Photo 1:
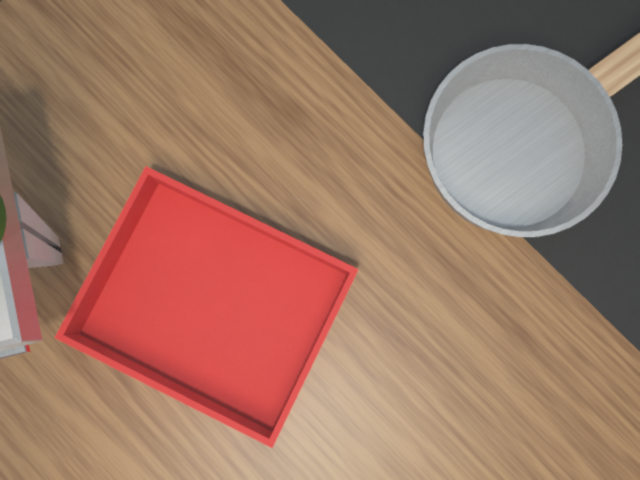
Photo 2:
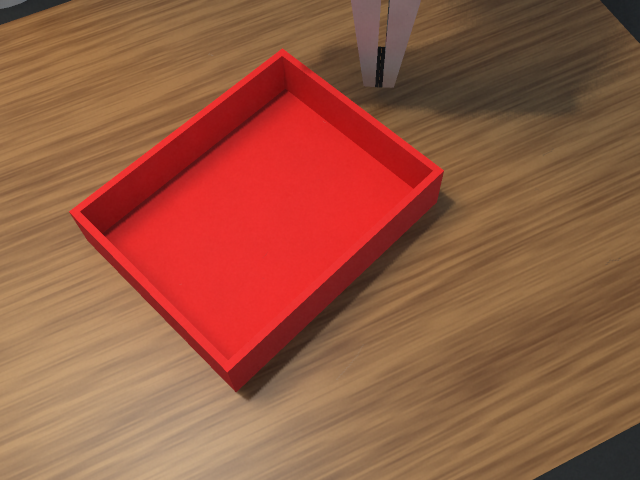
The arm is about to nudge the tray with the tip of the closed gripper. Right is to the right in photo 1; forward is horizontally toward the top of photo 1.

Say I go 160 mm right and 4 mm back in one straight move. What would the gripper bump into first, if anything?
The tray
